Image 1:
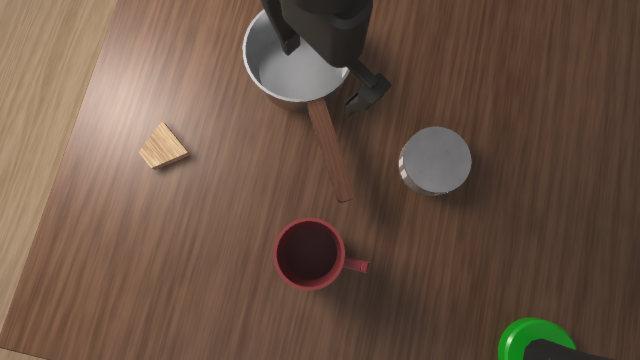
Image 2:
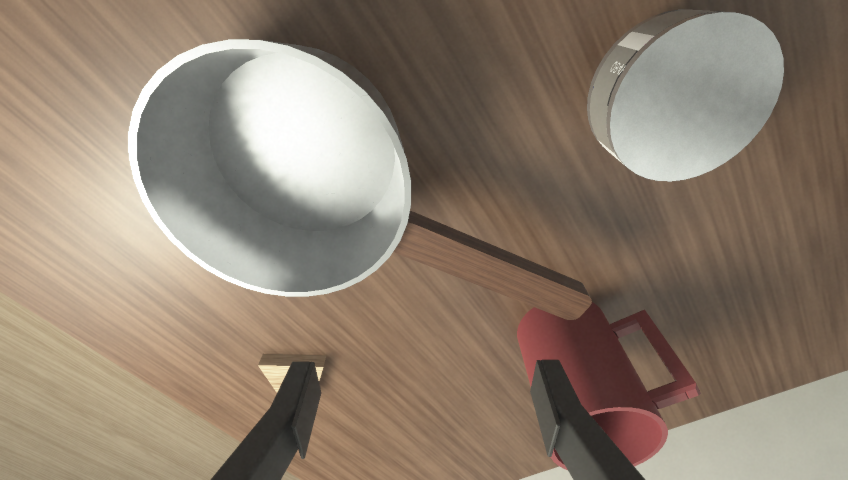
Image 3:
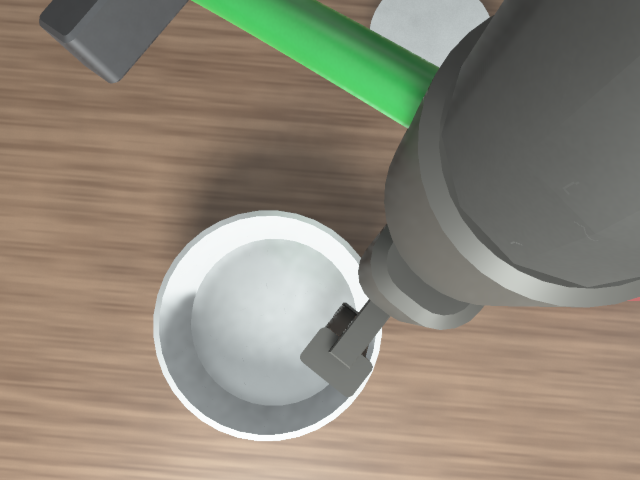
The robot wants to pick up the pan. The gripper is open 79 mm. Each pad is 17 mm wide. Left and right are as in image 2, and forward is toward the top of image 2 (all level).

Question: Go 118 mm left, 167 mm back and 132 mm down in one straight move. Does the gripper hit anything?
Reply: No.
